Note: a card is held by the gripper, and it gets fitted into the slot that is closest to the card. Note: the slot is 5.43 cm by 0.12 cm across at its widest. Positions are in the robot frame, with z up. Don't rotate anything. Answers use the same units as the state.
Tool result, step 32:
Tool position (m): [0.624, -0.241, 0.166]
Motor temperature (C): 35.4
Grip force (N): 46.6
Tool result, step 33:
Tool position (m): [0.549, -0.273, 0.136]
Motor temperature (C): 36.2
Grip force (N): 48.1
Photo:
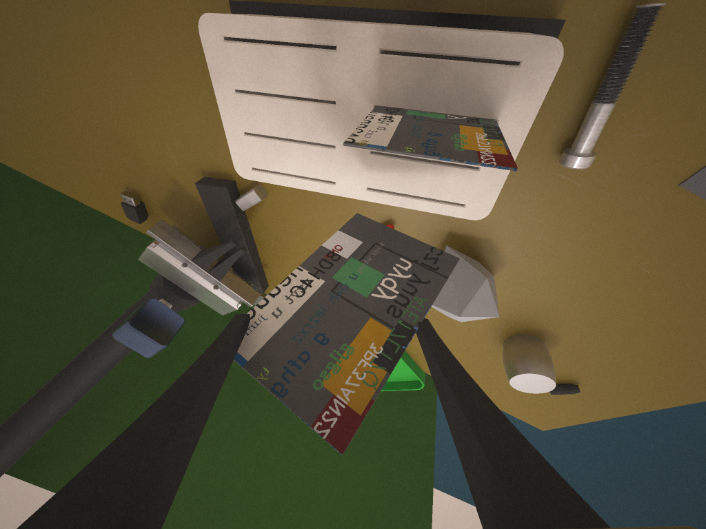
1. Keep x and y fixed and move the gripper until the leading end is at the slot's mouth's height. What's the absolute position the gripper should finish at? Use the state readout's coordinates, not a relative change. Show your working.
Now at [0.549, -0.273, 0.136]
Move by [0.000, 0.000, -0.034]
x: 0.549 + 0.000 = 0.549
y: -0.273 + 0.000 = -0.273
z: 0.136 - 0.034 = 0.102
=> [0.549, -0.273, 0.102]
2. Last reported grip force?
48.1 N
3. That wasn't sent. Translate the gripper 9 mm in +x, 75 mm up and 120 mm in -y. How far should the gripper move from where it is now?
[0.009, -0.120, 0.075]
